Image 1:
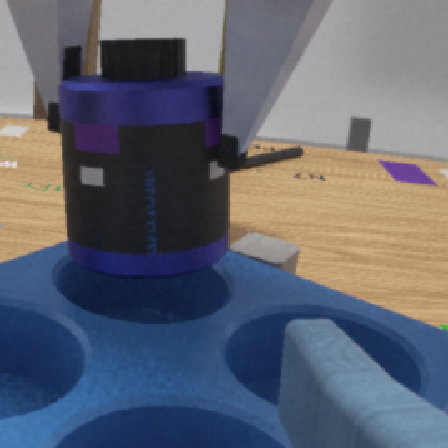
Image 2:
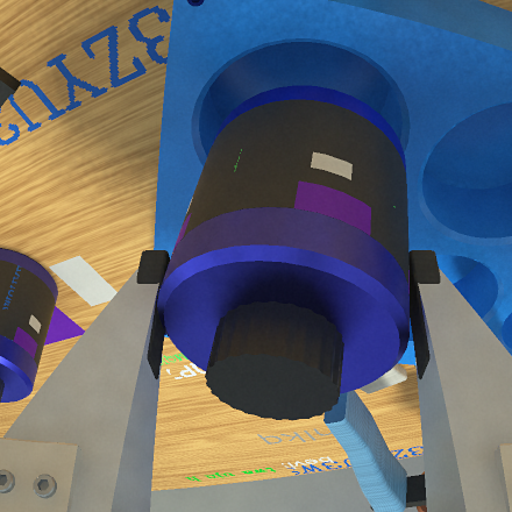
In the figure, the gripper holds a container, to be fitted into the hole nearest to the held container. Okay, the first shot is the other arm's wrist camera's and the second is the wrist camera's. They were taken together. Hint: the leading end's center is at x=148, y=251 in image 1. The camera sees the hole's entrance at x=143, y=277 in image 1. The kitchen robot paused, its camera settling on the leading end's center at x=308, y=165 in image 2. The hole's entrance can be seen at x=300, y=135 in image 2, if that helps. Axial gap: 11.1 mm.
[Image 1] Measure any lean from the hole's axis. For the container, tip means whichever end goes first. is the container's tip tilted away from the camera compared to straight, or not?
no

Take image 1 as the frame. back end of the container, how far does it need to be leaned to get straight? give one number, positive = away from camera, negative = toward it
-4°

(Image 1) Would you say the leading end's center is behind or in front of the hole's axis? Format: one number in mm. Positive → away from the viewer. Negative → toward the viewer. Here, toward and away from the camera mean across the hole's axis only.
-2.7

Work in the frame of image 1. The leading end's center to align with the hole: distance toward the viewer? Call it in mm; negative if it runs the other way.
-2.7

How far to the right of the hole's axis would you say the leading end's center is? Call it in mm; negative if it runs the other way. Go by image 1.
0.9

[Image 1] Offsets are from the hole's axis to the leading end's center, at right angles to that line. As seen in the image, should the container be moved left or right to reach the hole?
Left

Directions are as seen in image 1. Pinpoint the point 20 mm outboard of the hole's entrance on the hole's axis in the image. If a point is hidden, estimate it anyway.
x=148, y=224

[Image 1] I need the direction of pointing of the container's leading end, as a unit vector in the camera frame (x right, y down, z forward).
[0.03, 0.97, 0.26]

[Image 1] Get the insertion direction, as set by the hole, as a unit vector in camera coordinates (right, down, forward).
[-0.07, 0.94, 0.33]

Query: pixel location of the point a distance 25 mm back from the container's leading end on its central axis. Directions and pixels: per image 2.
x=298, y=227

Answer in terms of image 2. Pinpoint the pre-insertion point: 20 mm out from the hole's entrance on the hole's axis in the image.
x=302, y=180

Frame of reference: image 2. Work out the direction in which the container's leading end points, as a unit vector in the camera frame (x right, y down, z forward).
[0.13, -0.78, 0.61]

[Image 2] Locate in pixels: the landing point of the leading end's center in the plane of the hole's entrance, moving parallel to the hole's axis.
x=307, y=141

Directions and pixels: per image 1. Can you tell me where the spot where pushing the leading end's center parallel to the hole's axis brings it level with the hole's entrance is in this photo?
x=146, y=280
